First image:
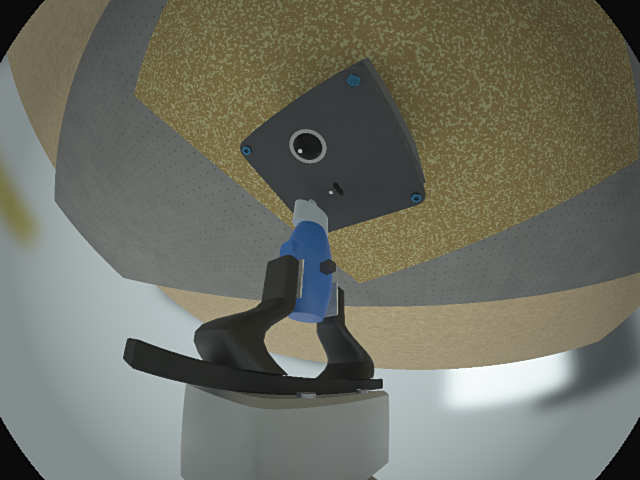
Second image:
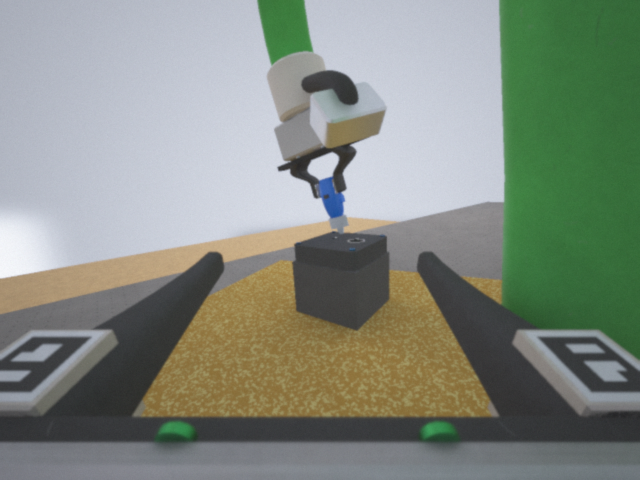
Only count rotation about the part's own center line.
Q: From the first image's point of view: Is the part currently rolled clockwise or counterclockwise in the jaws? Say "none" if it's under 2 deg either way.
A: counterclockwise

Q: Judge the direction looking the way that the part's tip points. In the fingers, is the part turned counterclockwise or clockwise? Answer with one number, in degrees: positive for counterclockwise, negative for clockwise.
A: 8

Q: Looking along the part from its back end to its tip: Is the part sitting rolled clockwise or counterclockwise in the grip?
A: counterclockwise
